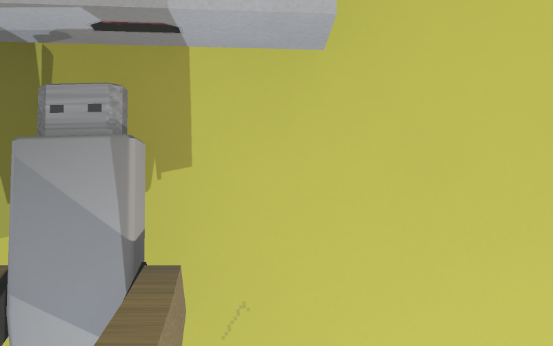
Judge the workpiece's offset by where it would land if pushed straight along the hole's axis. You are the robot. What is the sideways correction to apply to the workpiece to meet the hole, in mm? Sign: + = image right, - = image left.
+8.4 mm
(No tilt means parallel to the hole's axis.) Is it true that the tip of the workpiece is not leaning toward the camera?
Yes
